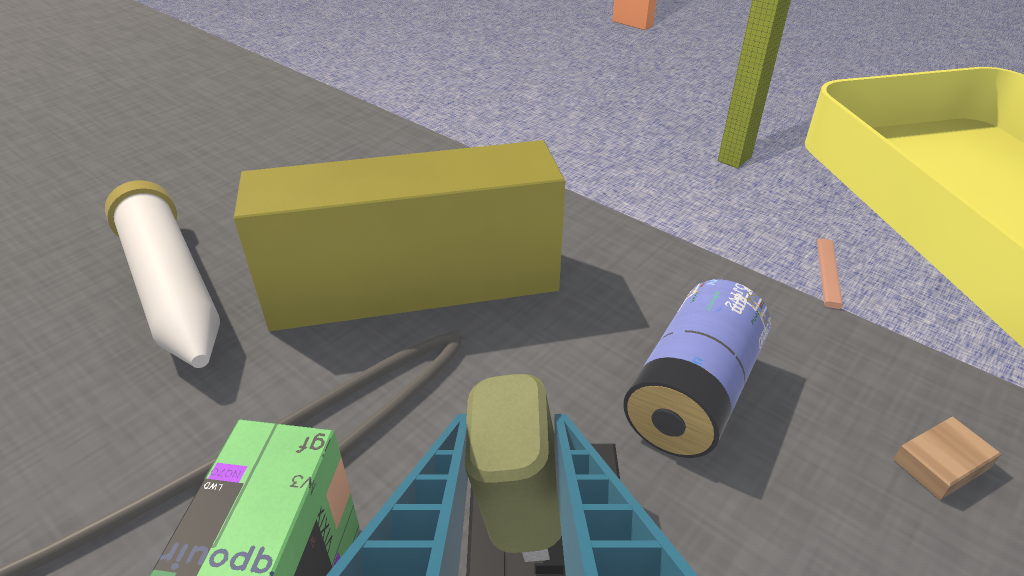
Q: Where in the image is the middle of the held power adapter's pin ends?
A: [536, 536]

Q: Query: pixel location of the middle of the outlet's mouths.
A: [548, 546]

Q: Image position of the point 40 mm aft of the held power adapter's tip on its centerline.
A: [511, 443]

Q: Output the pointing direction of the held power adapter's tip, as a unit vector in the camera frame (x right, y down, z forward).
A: [0.17, 0.75, 0.63]

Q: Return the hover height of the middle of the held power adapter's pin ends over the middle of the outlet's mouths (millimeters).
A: 4.8 mm

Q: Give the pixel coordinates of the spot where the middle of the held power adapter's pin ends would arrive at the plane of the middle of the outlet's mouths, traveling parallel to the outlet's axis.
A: [536, 545]

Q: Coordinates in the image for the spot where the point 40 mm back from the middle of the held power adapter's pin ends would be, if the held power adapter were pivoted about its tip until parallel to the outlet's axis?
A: [540, 441]

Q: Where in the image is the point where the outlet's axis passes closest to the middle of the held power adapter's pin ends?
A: [549, 536]

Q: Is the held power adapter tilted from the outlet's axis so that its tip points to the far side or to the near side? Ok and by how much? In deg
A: far side, 1°

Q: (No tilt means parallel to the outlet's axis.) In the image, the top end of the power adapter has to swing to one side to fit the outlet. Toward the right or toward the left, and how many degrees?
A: Toward the right, 9°

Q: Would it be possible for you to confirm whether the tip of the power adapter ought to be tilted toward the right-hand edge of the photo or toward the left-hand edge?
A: It ought to be tilted toward the left-hand edge.

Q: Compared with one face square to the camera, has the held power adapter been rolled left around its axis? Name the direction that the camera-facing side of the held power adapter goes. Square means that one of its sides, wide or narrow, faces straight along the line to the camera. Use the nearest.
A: yes

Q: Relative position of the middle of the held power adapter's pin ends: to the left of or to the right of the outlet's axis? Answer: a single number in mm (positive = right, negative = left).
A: -3.3

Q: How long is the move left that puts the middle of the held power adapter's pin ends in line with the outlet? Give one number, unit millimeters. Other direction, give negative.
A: -3.3
